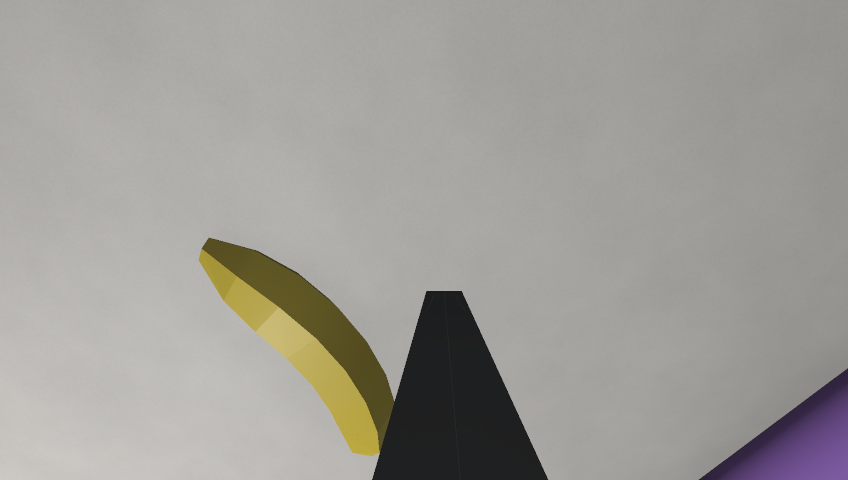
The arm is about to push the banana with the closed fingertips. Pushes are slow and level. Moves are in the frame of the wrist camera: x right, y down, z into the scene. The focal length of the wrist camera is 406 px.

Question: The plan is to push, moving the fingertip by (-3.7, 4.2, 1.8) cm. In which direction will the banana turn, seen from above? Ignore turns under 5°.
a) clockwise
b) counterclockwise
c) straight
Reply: a

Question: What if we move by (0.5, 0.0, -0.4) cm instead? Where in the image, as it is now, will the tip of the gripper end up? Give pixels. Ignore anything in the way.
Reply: (459, 298)

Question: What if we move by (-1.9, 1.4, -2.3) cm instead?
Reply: (385, 352)
